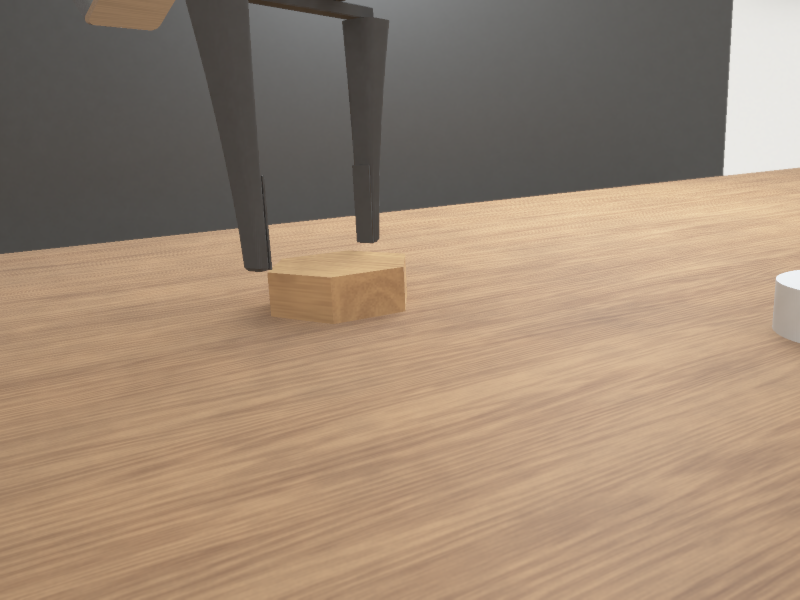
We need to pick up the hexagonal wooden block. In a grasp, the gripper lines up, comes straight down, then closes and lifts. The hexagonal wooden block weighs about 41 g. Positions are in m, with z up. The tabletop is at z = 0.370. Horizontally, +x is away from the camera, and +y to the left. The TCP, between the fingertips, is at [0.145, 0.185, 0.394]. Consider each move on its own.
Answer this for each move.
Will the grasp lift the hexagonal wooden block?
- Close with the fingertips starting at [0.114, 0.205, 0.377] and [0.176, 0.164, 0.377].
Yes.
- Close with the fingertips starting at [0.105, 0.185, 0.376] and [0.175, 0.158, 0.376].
Yes.
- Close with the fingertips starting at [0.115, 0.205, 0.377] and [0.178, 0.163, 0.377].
Yes.
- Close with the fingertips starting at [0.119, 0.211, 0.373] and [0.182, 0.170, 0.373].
Yes.
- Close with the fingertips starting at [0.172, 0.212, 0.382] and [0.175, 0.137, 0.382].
No.
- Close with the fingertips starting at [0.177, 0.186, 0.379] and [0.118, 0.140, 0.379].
Yes.
